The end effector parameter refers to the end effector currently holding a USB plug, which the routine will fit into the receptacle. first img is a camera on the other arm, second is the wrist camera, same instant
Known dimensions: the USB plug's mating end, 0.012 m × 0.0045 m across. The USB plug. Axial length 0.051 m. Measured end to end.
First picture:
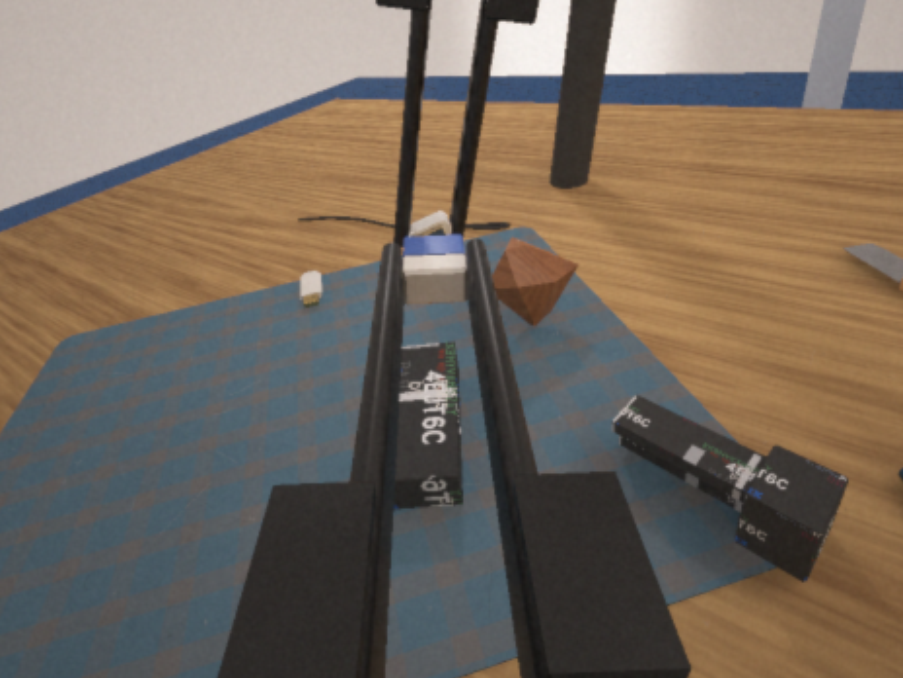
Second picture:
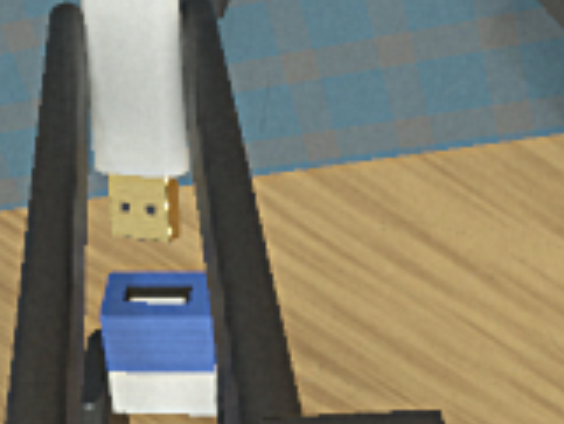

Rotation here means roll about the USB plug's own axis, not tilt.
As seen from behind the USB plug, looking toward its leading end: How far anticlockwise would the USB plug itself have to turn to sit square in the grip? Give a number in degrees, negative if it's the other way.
+31.0
